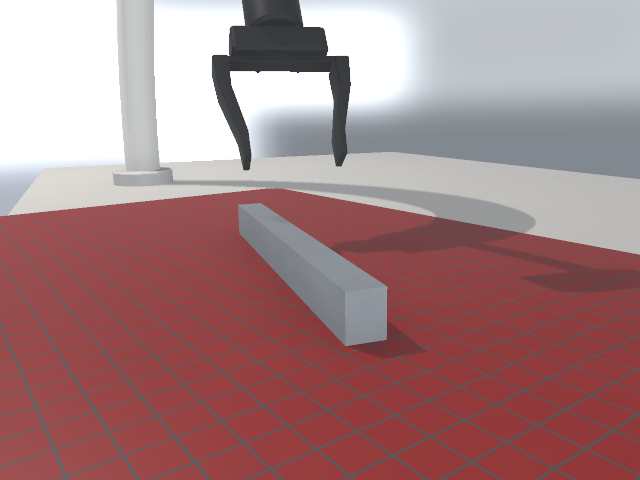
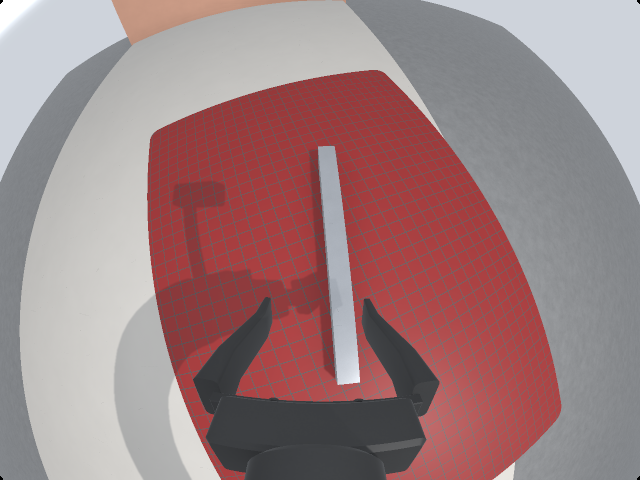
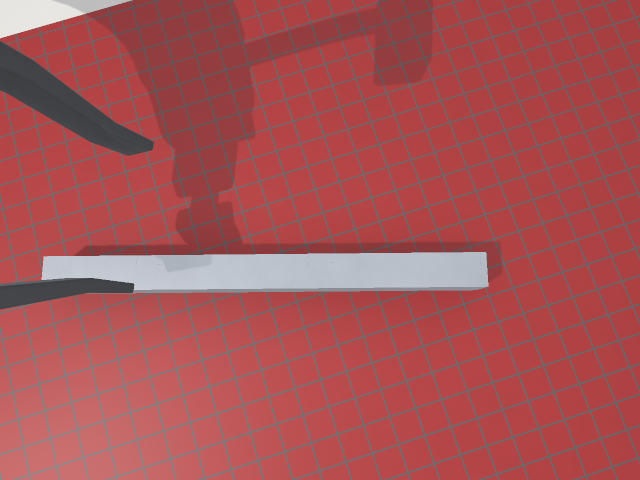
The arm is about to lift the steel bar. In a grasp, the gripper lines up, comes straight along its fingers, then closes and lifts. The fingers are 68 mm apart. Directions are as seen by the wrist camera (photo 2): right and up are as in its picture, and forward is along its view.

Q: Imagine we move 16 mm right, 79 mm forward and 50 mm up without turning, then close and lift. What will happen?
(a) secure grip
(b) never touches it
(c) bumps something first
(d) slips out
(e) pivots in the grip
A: a

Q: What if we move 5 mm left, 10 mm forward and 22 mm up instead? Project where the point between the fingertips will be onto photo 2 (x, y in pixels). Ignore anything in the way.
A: (310, 280)

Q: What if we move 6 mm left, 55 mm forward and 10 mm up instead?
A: (311, 285)
